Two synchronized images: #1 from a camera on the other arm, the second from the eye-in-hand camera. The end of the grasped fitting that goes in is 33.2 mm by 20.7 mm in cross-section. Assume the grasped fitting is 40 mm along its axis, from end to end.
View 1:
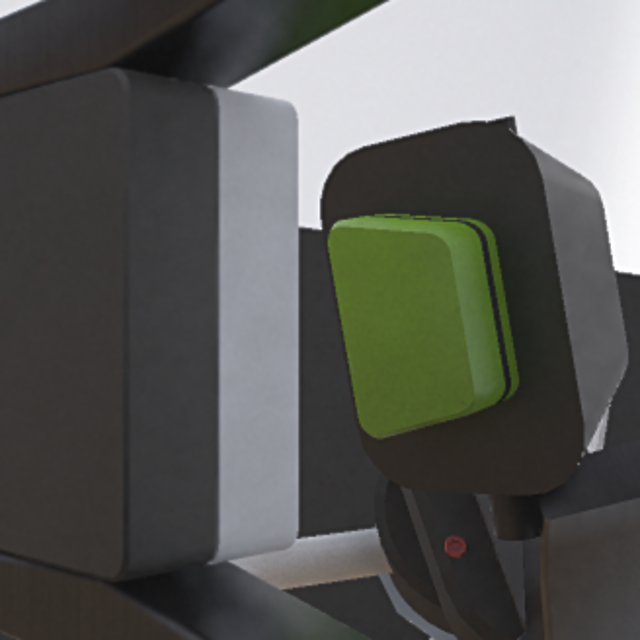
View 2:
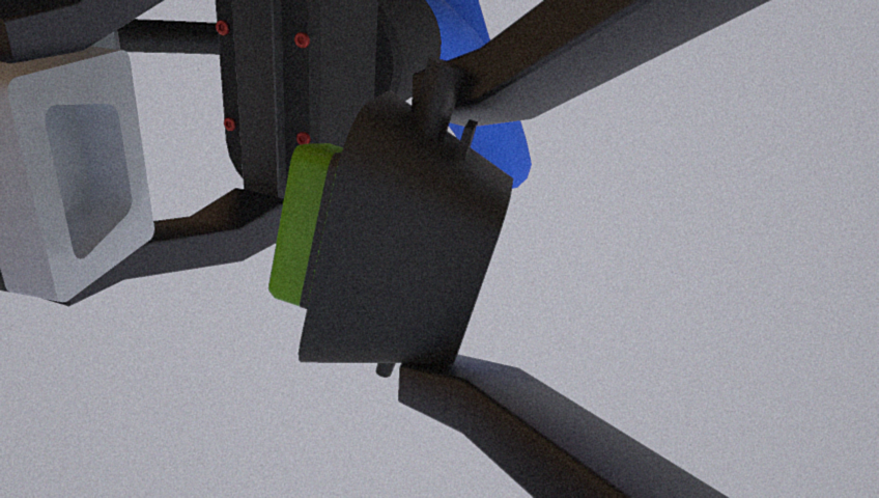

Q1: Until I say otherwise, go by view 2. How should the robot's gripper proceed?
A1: Swing the grasped fitting's back end 8.8 degrees toward the top of the picture and 3.7 degrees toward the viewer, pivoting on its leading end. Turn it 4.9 degrees anticlockwise, as seen from its back end. Shift the grasped fitting 0.8 mm toward the top of the picture and 2.4 mm away from the viewer. Then slide it straight in.
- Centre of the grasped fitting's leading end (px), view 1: (400, 327)
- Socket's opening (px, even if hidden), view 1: (177, 324)
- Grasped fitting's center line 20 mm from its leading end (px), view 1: (474, 305)
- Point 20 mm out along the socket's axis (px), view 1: (290, 324)
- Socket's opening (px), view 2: (95, 173)
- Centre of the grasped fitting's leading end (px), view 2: (298, 209)
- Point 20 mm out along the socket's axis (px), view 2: (181, 187)
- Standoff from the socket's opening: 47.2 mm
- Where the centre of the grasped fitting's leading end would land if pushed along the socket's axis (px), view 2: (87, 176)
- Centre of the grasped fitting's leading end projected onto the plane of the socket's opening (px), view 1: (162, 327)
